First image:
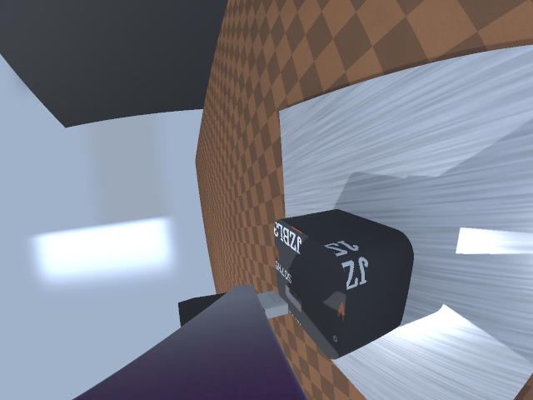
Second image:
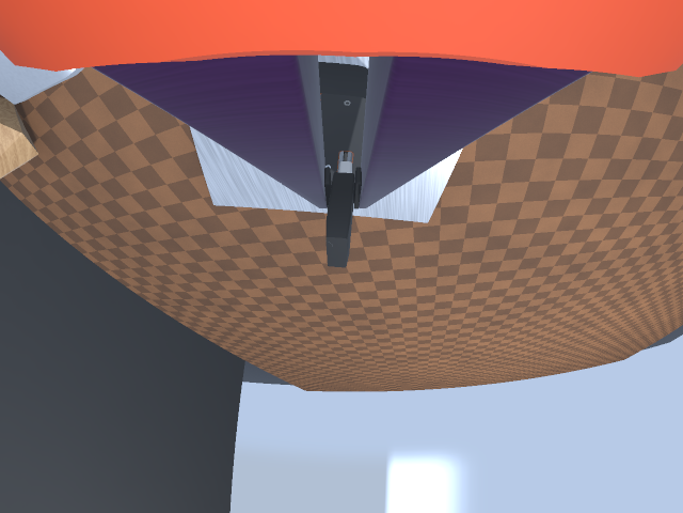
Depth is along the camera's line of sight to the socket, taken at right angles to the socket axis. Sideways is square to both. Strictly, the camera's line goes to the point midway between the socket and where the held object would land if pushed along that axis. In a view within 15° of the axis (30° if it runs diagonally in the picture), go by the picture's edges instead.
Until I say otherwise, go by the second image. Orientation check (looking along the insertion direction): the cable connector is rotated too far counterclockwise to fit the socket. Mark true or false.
True

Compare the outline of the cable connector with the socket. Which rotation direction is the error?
Counterclockwise

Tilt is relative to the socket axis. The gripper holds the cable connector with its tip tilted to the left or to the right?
The tip is tilted to the right.

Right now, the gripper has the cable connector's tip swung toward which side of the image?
Right
